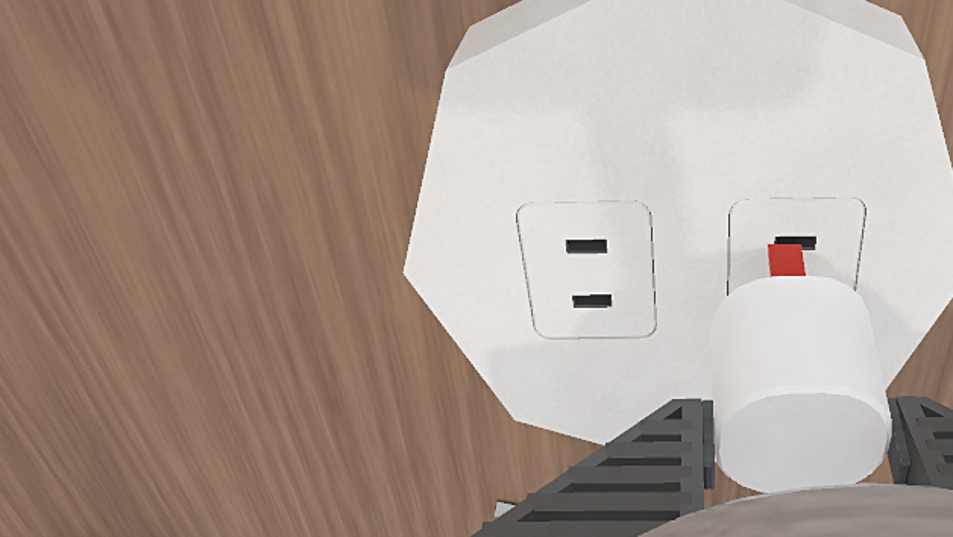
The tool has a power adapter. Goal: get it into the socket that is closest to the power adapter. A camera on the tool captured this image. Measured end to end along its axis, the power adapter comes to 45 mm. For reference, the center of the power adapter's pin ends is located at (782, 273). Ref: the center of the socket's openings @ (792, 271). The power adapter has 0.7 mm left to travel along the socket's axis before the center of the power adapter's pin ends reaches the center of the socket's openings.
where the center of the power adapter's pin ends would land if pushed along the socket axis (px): (781, 270)
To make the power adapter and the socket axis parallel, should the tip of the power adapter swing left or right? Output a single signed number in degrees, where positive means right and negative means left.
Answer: -1.0
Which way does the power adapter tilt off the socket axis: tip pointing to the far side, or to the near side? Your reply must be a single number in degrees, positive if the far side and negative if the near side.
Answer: -4.8
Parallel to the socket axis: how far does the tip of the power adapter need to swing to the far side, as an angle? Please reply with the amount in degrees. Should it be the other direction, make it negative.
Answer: 4.8
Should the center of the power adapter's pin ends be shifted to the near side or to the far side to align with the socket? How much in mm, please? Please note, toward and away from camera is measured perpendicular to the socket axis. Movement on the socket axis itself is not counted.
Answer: 0.6 mm to the far side
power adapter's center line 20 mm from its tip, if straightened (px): (790, 334)
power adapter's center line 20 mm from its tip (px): (790, 341)
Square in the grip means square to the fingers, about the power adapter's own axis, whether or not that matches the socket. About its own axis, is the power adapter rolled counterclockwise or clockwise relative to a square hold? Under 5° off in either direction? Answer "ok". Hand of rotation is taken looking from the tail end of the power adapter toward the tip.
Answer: ok
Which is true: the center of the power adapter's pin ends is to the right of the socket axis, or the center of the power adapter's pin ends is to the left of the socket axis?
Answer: left
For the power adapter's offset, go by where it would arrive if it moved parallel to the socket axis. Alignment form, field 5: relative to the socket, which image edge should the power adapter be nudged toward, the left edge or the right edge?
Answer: Right edge
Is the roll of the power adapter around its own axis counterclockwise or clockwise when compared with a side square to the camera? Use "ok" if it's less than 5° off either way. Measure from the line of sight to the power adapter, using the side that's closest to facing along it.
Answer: clockwise
